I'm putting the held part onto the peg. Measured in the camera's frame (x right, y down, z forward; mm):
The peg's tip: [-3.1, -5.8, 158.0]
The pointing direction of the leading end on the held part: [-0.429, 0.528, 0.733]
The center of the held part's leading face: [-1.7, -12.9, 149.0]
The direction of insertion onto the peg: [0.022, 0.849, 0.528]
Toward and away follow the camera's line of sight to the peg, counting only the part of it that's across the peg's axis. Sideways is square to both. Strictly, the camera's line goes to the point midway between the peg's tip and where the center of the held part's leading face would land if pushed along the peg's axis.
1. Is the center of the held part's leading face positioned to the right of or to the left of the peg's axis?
right

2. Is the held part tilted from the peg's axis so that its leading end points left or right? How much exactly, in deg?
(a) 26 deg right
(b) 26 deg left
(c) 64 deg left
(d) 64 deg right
b

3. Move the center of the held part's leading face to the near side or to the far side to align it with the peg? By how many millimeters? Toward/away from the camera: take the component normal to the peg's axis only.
far side, 4.0 mm

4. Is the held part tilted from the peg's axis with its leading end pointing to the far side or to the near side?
far side
